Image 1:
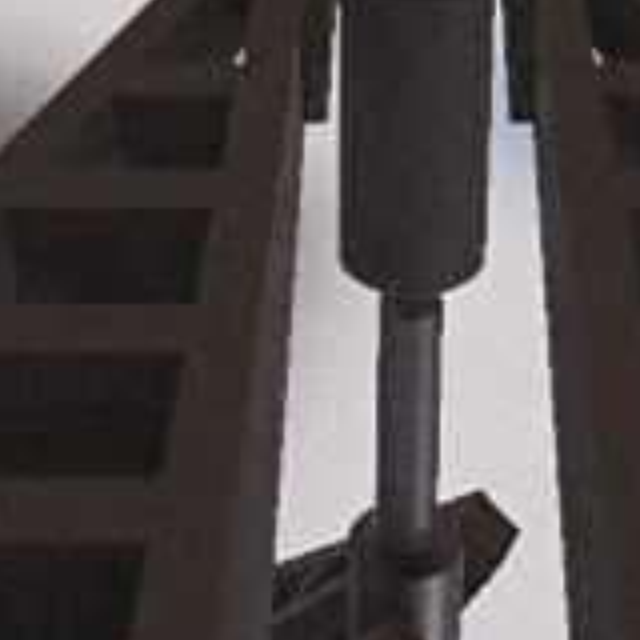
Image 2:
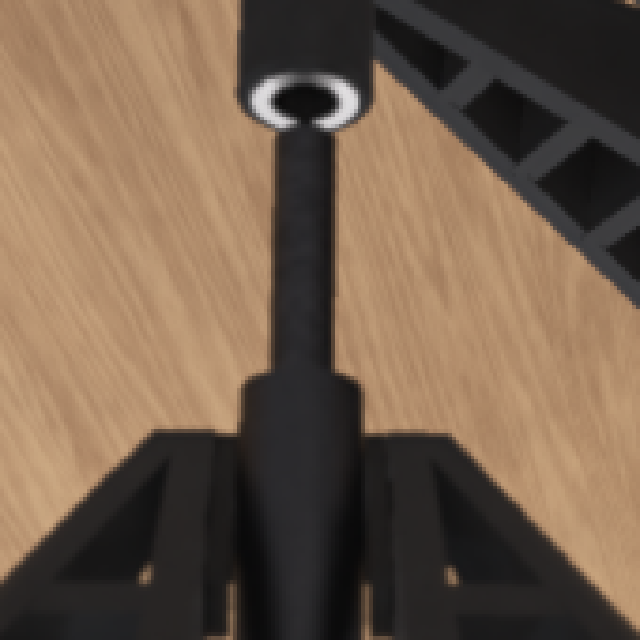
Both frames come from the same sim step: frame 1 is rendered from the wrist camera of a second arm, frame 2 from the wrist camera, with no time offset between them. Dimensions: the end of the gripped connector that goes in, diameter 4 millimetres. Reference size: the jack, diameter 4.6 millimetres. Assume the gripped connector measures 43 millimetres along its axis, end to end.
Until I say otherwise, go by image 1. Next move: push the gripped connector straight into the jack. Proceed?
Yes. It's lined up and straight, so guide it straight in.

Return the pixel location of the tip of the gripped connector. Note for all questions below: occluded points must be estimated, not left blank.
(411, 292)

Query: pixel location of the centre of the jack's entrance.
(411, 259)

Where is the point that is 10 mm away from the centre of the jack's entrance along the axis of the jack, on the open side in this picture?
(408, 401)

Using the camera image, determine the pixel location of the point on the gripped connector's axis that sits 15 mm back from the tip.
(406, 500)

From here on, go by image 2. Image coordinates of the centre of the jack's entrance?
(305, 102)

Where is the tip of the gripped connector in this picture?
(305, 132)

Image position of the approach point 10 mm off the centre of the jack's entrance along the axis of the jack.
(303, 239)

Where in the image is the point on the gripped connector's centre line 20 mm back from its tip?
(301, 423)

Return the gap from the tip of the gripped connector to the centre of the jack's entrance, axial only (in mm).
2.3

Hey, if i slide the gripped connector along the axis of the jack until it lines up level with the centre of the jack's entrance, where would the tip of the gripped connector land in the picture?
(305, 102)

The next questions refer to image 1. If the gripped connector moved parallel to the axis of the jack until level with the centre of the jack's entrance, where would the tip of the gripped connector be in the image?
(411, 259)

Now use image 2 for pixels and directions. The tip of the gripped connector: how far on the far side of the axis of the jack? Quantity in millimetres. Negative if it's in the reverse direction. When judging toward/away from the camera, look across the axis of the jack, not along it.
0.0
